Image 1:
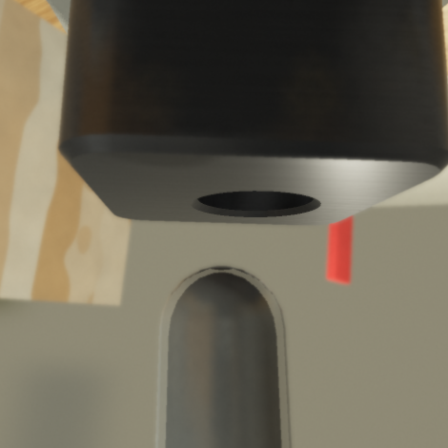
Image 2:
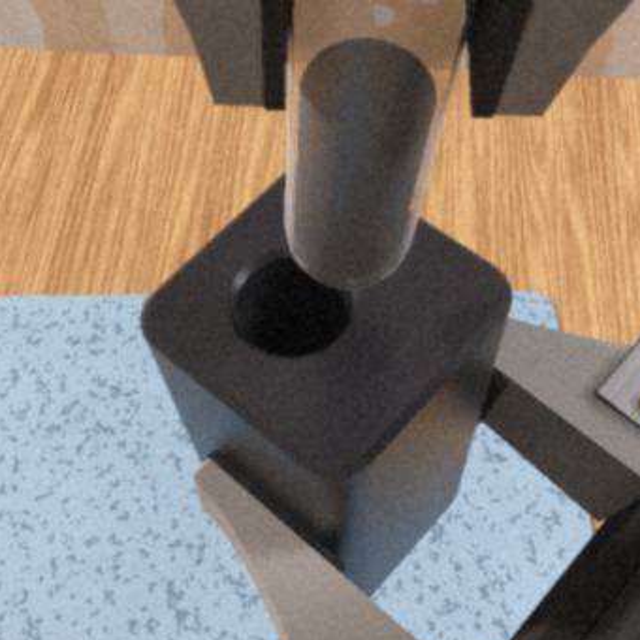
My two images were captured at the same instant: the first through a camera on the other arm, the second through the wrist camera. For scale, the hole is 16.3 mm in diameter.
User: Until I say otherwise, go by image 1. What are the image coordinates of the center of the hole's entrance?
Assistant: (254, 206)
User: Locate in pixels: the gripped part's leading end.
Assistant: (221, 267)
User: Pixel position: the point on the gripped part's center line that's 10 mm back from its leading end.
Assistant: (222, 350)
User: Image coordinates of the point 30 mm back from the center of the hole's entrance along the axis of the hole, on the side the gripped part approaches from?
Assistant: (253, 432)
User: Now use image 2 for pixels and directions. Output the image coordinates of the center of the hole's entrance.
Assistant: (293, 301)
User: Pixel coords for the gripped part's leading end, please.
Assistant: (345, 257)
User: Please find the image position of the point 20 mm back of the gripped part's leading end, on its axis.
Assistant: (359, 155)
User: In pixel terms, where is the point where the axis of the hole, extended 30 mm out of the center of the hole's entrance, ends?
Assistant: (272, 139)
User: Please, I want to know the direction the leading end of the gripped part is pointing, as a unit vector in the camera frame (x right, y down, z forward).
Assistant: [-0.03, 0.31, 0.95]
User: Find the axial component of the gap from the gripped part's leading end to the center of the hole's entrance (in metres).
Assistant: 0.009
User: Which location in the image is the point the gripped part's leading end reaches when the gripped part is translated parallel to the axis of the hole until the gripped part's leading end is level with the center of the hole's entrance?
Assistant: (346, 298)
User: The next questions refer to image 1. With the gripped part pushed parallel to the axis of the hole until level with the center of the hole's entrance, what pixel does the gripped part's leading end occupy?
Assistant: (222, 196)
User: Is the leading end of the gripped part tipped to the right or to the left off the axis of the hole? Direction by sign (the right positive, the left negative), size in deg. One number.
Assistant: -1.7
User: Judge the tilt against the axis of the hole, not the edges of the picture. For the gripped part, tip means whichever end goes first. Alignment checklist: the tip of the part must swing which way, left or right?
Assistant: right
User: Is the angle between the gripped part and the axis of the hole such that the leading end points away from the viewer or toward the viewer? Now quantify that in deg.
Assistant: 7.5 deg away
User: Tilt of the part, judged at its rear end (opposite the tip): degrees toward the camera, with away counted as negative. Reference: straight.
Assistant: 7.5°
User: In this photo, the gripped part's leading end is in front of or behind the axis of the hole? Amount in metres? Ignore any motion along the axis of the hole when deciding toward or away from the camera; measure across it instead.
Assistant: 0.006 m in front
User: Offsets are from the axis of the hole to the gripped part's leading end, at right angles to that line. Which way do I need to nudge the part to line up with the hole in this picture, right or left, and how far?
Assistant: Right, 4 mm
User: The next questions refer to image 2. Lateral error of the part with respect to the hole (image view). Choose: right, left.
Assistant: Right
